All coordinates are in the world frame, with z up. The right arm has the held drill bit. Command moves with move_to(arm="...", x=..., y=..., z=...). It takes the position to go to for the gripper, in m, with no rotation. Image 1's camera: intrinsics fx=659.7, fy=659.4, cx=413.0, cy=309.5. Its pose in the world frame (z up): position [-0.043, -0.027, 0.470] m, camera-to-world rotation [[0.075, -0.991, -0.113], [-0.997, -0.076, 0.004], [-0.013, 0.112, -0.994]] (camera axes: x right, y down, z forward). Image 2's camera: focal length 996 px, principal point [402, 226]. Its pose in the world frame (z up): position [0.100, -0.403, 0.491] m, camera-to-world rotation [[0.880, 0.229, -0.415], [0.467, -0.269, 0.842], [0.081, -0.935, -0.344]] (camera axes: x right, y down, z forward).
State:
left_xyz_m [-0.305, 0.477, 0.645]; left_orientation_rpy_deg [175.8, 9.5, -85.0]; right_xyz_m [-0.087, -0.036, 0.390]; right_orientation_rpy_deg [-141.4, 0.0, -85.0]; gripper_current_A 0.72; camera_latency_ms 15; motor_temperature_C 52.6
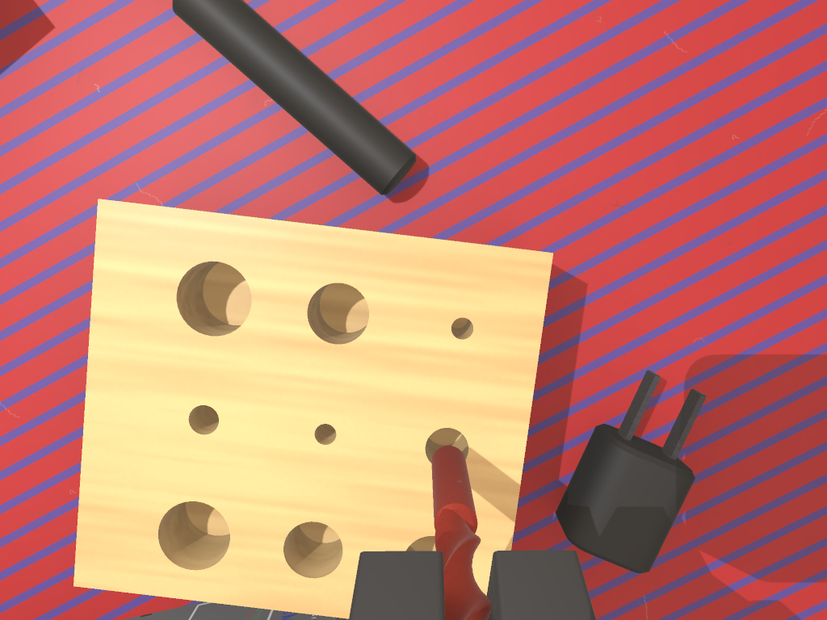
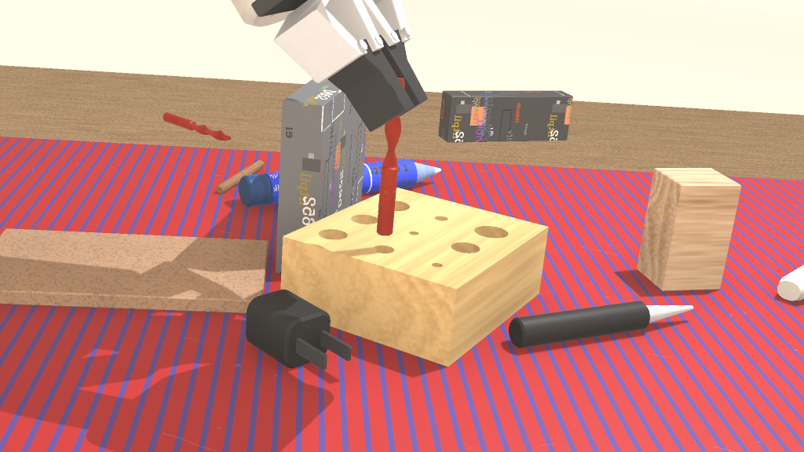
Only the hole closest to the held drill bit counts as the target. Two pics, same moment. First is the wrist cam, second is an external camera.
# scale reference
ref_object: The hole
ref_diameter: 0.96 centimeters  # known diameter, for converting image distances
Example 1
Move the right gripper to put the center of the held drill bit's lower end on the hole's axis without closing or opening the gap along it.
move_to(arm="right", x=-0.087, y=-0.036, z=0.390)
